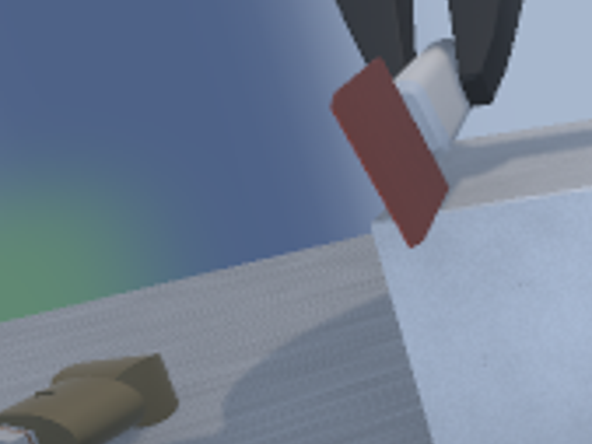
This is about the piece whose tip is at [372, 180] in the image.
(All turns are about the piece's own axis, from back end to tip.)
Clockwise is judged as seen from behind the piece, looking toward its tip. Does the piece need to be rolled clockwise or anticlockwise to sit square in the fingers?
anticlockwise

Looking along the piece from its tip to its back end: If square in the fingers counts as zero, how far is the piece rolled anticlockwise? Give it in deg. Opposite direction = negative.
14

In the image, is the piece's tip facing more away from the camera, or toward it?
toward

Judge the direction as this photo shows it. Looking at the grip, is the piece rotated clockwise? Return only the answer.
no

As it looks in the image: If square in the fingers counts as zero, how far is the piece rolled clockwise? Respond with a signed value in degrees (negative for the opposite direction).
-14
